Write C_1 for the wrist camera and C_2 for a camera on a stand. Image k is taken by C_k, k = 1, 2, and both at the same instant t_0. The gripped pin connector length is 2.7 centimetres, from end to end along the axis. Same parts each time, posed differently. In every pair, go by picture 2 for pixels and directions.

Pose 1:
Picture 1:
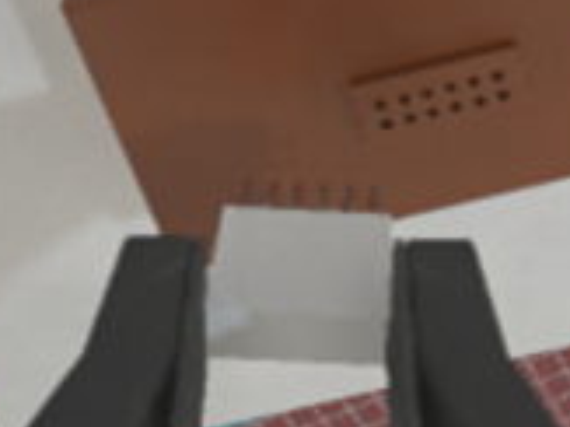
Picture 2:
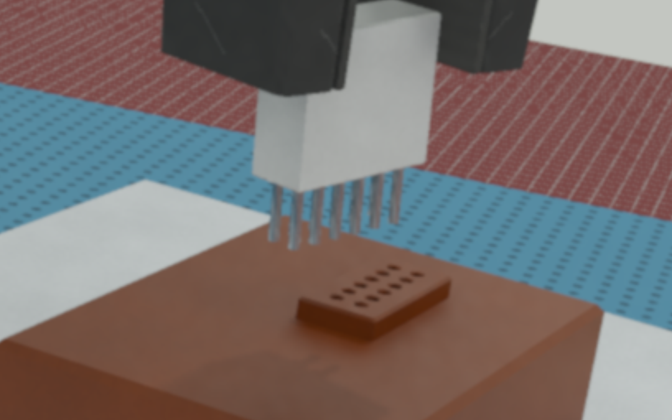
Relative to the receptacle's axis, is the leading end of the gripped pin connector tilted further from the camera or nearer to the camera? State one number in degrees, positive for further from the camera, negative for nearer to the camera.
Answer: 2
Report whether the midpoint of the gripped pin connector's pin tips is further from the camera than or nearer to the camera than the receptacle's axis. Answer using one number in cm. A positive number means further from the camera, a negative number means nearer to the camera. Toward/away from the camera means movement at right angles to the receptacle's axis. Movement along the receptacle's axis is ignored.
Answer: -1.90
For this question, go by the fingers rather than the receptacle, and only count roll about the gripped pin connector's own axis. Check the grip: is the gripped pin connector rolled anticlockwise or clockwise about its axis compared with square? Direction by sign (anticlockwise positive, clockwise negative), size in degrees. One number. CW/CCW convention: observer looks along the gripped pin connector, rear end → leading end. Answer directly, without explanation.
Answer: 0
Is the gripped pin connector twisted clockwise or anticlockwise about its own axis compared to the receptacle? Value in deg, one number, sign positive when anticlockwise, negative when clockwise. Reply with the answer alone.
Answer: -18

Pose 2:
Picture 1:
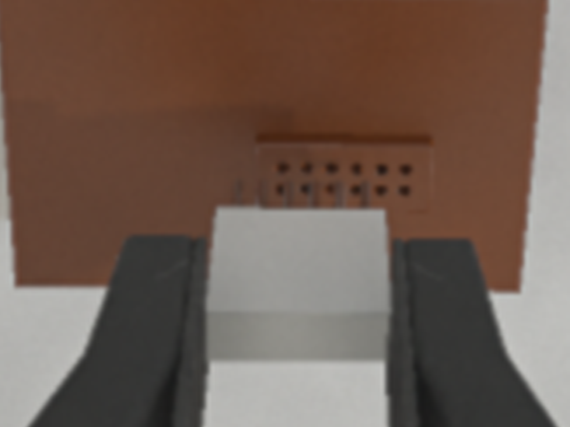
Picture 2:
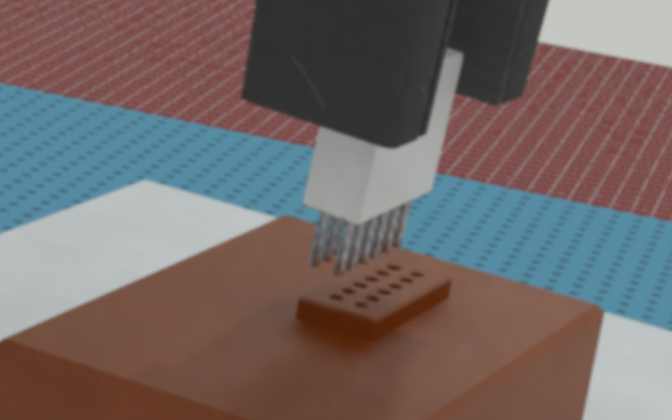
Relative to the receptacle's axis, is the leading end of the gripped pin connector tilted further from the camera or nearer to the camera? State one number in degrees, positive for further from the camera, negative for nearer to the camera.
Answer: 1
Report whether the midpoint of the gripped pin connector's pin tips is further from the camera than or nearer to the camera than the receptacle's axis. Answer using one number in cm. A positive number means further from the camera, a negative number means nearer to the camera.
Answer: -0.50
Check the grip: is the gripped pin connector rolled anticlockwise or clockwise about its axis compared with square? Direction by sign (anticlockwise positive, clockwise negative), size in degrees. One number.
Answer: 0
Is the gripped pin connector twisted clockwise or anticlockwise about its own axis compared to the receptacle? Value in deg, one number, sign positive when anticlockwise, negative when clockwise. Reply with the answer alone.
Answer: 0

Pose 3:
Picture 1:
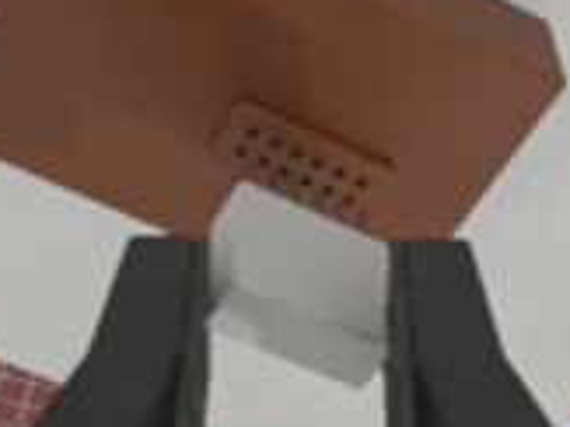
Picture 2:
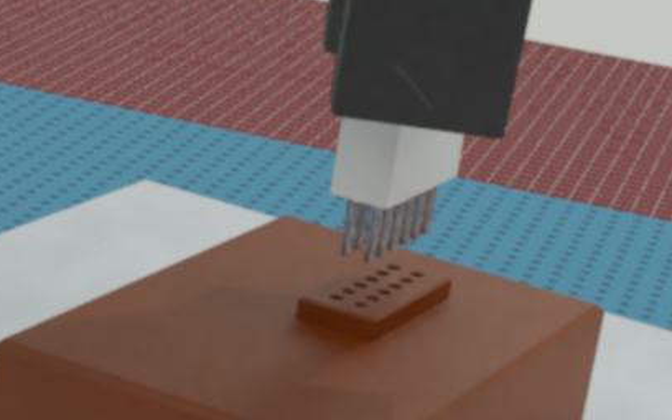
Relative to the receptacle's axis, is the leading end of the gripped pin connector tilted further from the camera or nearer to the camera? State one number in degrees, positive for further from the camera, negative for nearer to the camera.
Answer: 0
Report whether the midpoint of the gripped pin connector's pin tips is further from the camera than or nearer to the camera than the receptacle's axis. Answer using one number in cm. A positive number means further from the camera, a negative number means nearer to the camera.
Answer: 0.00
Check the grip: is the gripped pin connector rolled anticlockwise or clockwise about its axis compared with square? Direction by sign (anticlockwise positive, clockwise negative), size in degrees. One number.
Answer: -28
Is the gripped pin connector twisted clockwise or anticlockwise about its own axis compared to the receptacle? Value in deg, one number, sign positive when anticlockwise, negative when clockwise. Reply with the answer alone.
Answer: 0

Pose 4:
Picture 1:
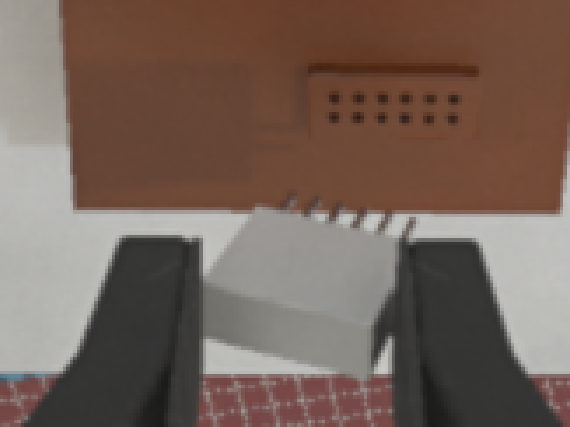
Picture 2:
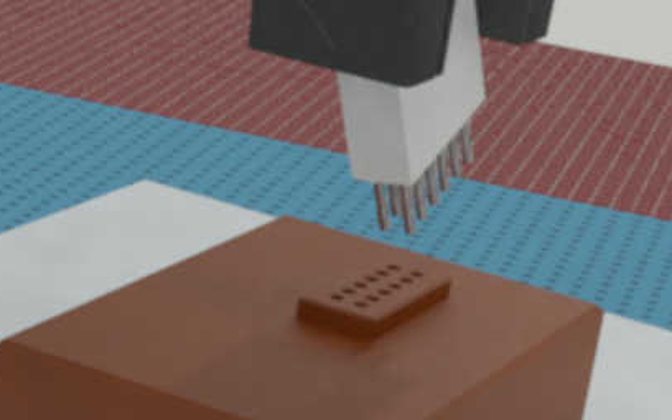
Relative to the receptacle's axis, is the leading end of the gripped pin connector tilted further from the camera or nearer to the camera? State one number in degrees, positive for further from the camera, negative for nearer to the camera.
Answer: 15
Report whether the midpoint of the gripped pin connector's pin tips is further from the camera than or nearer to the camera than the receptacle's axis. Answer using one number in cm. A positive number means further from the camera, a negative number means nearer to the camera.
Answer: -0.84
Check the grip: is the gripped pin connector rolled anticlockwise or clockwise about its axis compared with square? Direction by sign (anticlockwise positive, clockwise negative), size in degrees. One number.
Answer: -1
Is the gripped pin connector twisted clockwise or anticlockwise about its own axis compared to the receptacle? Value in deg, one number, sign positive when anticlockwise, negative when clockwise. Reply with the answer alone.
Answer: 0

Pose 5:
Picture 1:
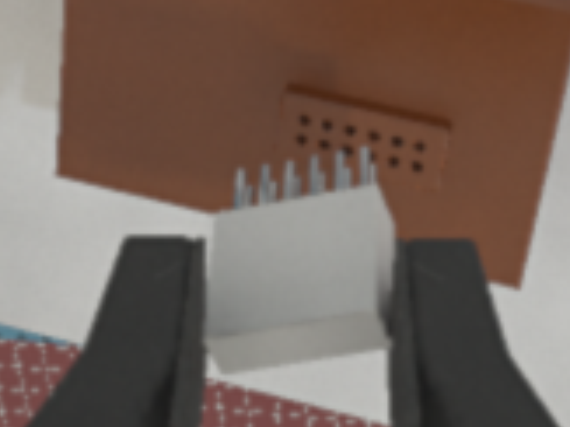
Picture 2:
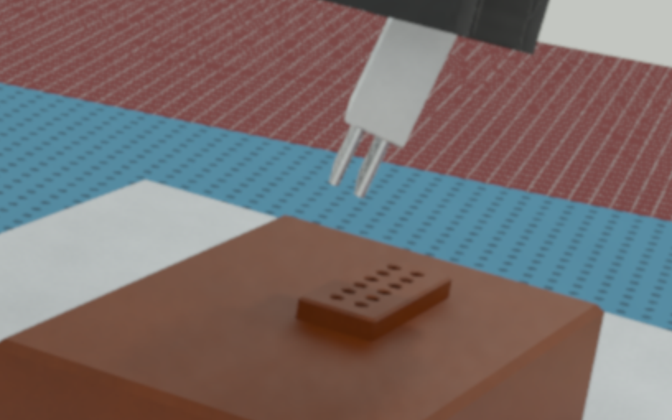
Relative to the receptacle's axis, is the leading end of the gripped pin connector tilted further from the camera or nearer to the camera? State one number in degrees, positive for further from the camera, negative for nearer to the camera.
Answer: -7
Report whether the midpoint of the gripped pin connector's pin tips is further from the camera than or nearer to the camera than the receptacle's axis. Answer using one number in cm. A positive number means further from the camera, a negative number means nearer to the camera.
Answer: -0.29
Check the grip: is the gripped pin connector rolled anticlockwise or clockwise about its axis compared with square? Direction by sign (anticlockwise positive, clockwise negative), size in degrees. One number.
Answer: 18
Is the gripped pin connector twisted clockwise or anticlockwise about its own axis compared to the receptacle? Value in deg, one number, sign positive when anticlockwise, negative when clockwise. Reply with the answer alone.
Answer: 22

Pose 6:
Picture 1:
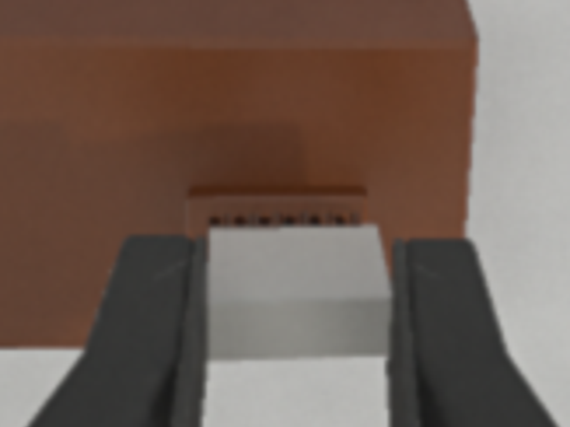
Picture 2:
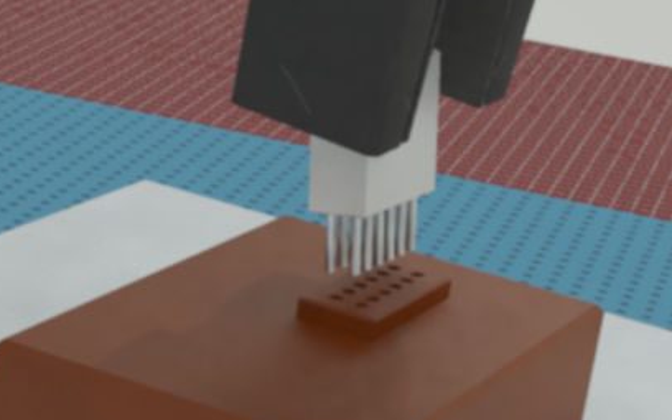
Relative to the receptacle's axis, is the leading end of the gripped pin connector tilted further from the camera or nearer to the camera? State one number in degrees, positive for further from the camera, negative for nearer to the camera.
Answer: -5
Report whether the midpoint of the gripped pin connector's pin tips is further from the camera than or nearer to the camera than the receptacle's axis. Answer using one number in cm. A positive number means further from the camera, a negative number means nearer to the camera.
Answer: 0.27
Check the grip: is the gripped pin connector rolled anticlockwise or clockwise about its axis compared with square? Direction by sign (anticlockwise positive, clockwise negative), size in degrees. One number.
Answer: 0
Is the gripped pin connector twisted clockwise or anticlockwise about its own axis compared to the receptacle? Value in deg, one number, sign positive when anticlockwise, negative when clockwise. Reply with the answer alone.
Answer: 0
